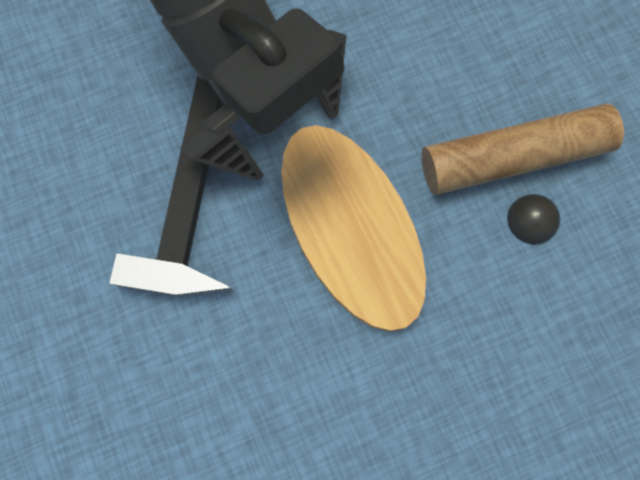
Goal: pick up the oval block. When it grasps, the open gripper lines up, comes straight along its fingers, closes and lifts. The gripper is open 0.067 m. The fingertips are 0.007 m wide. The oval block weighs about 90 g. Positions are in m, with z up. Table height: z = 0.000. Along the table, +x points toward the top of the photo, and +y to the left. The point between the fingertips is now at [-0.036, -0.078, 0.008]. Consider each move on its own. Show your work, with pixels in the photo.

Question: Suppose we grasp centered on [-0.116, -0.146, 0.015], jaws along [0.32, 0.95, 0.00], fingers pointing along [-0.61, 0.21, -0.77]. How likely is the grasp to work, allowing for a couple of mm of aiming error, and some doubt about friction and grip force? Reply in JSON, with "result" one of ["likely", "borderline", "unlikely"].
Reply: Open fingertips: [346, 233] and [435, 263]
Their height above the table: 0.015 m
Way in: a finger hits the oval block at [341, 227].
Answer: {"result": "unlikely"}

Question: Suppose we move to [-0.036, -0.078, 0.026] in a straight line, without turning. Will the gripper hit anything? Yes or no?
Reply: Path of the gripper's tip: [296, 145] to [295, 136]
Height above the table: 0.008 m to 0.026 m
Nothing is in the way.
Answer: No
